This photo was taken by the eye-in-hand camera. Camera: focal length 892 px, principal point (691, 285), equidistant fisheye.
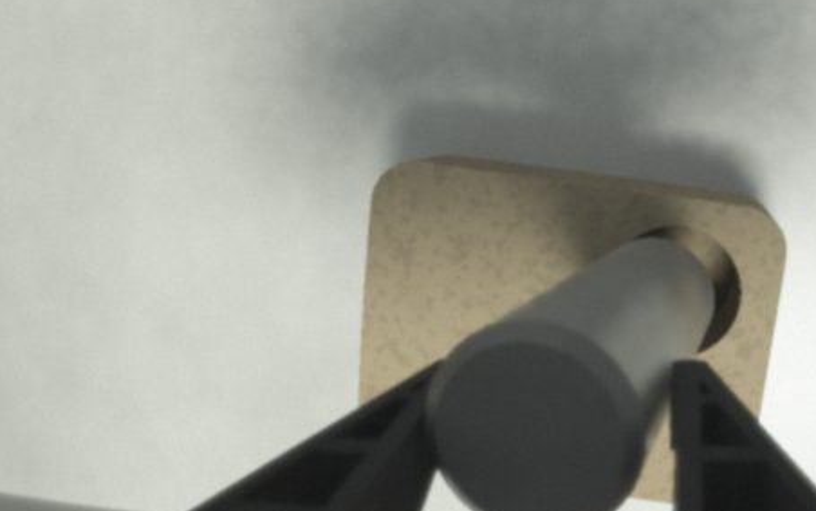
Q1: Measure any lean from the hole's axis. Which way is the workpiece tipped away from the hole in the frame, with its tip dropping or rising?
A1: dropping
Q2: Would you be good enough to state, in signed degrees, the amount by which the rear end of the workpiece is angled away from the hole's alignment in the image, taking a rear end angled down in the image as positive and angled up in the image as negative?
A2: -2.3°
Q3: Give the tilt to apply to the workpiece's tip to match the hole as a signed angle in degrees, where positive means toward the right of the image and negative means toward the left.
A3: -6.0°
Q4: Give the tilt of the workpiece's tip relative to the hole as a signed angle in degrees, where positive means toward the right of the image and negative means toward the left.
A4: +6.0°
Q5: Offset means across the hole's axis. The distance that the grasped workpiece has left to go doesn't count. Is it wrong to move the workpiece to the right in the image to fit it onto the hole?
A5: No
